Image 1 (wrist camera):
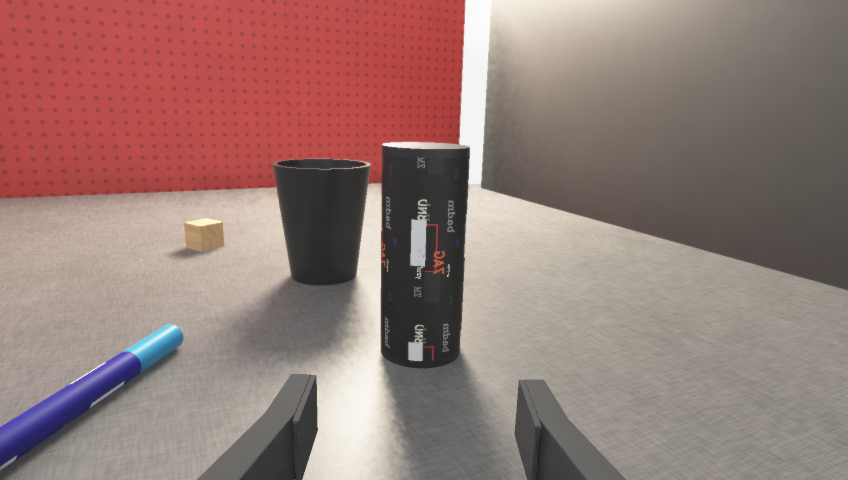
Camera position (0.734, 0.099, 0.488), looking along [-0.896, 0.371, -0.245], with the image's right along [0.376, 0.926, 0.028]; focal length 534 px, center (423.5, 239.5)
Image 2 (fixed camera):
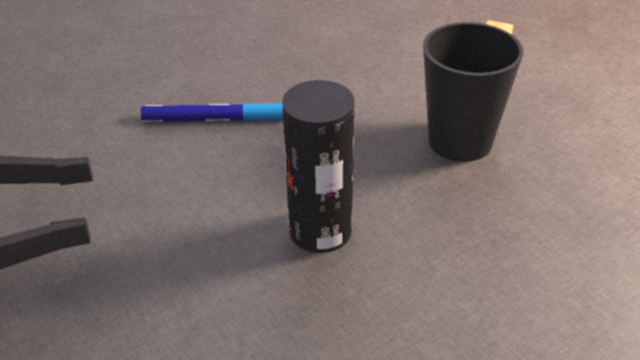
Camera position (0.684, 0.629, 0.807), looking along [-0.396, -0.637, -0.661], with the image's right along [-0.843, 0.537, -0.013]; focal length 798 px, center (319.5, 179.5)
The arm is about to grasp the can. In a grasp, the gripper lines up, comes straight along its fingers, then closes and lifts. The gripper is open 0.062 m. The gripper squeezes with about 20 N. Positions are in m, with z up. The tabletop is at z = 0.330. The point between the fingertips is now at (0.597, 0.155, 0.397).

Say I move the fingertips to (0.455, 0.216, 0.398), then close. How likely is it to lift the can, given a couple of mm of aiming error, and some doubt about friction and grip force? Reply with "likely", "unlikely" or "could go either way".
unlikely

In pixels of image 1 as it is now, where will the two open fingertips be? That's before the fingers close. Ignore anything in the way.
(372, 260) and (477, 263)

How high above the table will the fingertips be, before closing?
0.068 m
